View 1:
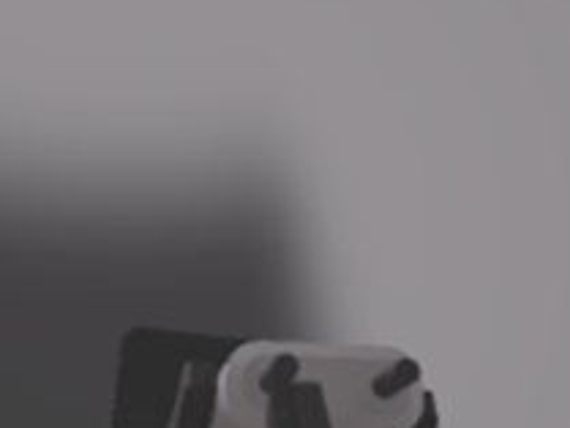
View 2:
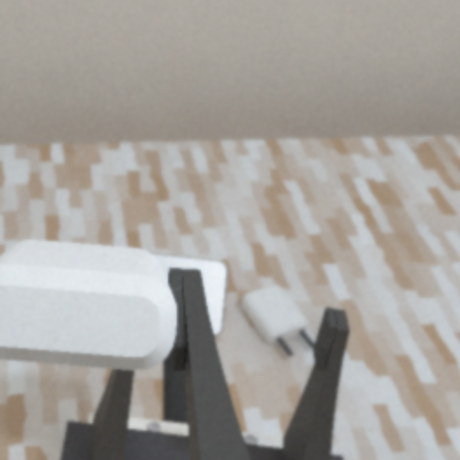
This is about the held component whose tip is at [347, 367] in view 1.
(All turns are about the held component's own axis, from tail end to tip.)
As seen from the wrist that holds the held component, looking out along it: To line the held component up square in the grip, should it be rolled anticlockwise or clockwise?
anticlockwise
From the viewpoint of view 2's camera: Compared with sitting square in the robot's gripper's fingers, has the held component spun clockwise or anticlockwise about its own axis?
clockwise
